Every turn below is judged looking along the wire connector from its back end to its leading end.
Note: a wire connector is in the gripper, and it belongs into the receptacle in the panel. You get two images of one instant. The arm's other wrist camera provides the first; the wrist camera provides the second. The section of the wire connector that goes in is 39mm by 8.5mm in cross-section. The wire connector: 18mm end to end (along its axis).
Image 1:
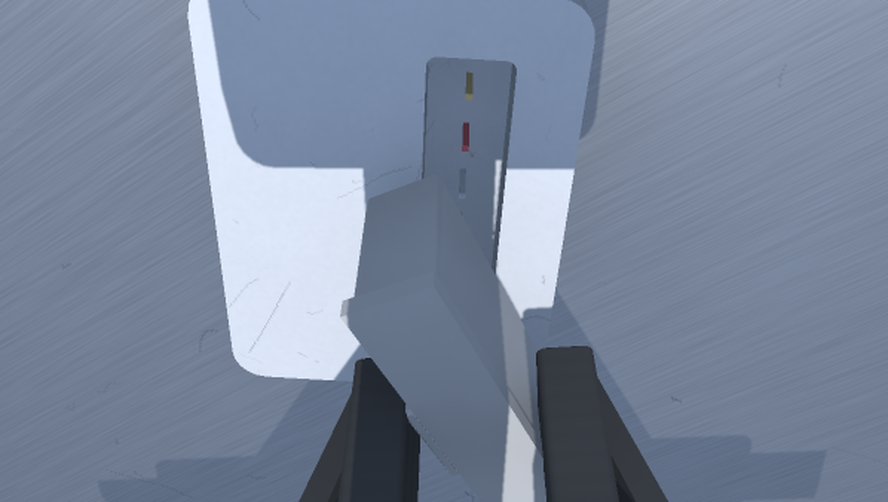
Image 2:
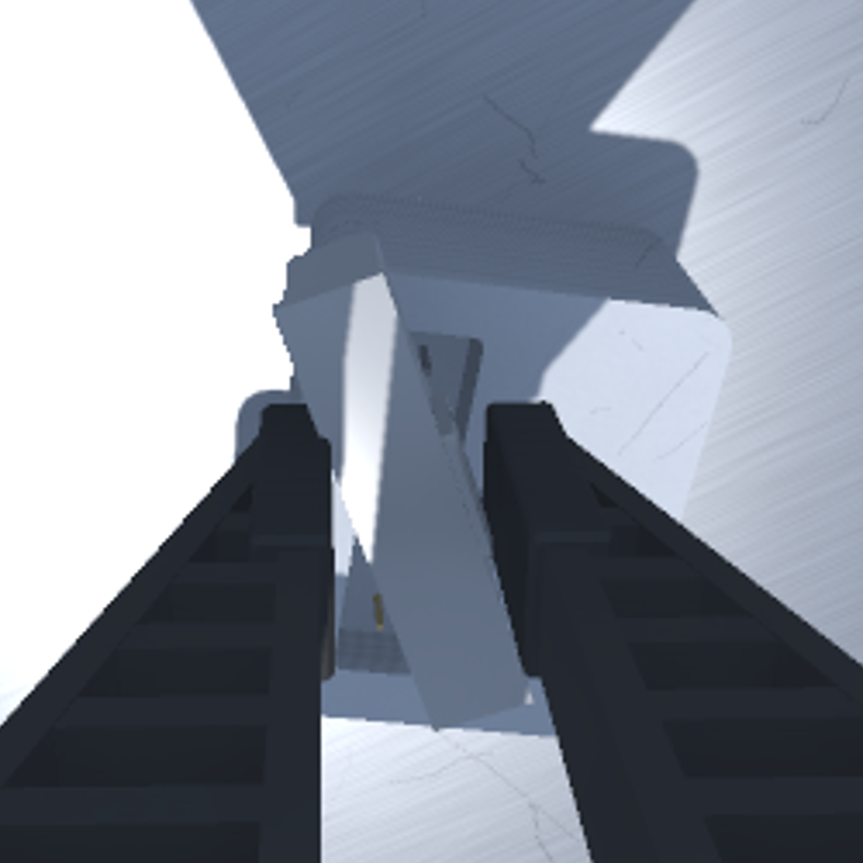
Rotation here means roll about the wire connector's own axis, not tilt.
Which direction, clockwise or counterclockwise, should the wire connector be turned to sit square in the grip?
clockwise

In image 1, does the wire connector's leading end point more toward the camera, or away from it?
away
